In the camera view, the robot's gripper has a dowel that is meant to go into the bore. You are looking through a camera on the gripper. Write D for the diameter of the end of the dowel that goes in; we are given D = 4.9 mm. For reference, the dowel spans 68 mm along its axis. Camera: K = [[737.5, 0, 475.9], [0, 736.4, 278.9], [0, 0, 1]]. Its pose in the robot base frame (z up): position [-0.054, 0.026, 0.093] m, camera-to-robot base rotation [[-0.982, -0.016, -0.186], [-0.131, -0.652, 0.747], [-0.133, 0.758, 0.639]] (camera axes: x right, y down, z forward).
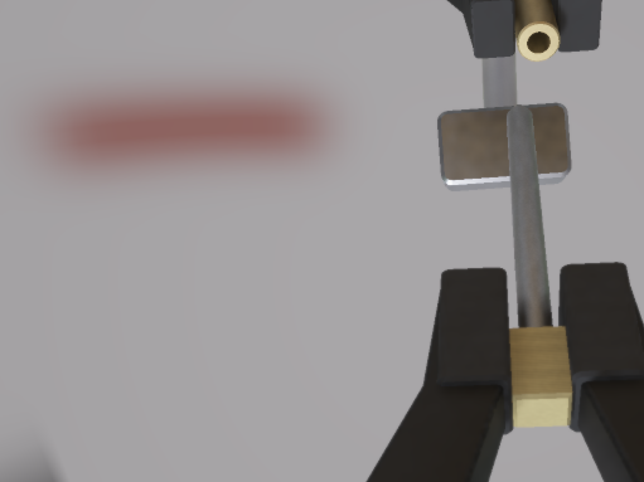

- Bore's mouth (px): (538, 42)
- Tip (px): (518, 108)
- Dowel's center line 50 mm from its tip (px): (534, 308)
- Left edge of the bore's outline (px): (527, 45)
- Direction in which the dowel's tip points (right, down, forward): [-0.01, -0.73, 0.68]
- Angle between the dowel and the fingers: 0 deg
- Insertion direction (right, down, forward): [-0.05, -0.72, 0.69]
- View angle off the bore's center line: 29 deg
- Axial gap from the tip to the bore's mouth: 25.0 mm
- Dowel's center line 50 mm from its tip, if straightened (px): (548, 304)
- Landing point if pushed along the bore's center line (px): (508, 42)

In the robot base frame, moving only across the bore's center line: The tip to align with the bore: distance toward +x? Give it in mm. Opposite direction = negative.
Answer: -6.4

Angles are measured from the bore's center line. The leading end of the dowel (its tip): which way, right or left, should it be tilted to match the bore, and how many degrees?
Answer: Left, 2°

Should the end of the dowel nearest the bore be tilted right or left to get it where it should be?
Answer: left

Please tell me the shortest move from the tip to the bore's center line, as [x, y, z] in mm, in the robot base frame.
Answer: [-6.4, -0.5, -0.7]

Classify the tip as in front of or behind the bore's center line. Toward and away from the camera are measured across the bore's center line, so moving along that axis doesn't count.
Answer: In front

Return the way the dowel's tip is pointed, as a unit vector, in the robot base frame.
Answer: [-0.11, 0.99, -0.12]

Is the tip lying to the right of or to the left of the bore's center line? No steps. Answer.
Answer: Left
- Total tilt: 3 deg
